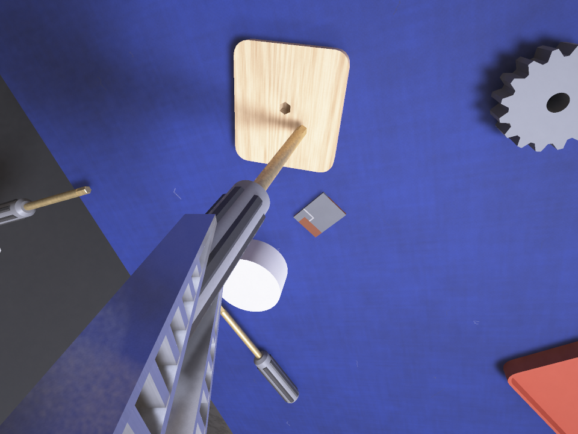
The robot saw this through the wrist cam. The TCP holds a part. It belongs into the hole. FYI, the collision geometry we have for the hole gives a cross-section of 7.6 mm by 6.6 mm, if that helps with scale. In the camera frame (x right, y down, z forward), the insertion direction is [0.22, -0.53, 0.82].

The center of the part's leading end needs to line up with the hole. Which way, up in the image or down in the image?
Up
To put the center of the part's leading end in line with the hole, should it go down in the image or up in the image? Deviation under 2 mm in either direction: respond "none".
Up
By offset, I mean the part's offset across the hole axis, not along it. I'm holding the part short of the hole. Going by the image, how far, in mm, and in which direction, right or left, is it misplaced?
11.7 mm, right
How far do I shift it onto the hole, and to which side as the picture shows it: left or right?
11.7 mm to the left
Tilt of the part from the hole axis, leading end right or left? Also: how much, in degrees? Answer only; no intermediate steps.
Right, 4 degrees
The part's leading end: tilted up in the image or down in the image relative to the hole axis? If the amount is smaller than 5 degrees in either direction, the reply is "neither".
neither
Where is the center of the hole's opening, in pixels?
(285, 108)
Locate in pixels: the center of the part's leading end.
(302, 129)
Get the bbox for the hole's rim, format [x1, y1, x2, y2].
[279, 102, 290, 114]
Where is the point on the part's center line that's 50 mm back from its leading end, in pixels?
(275, 165)
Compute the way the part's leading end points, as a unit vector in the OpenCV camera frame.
[0.29, -0.55, 0.78]
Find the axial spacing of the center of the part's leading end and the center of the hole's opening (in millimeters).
4.5 mm
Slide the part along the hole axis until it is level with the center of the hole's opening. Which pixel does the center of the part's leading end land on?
(303, 127)
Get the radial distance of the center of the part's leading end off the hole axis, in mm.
16.2 mm
